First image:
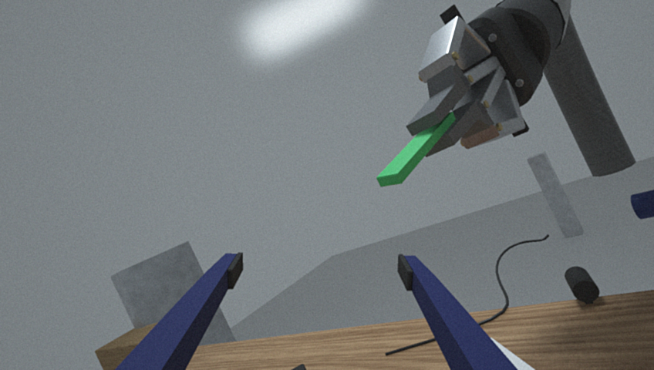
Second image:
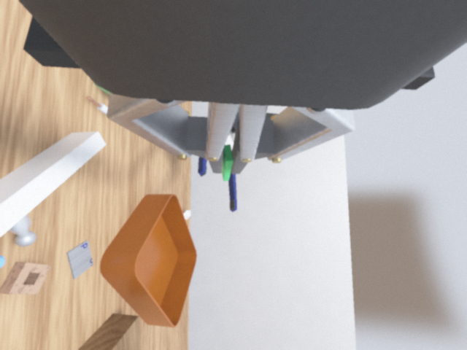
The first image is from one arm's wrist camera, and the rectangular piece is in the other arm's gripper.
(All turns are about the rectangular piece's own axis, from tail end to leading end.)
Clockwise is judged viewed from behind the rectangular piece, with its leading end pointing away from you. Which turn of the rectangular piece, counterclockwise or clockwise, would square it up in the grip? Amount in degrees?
clockwise, 11°

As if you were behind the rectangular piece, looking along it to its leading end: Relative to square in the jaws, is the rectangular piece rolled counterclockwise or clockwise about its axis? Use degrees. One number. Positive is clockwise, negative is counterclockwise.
-11

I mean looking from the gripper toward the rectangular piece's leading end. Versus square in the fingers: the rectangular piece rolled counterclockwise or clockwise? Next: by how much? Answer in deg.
counterclockwise, 11°

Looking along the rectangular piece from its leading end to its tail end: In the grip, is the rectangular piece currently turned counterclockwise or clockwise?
clockwise
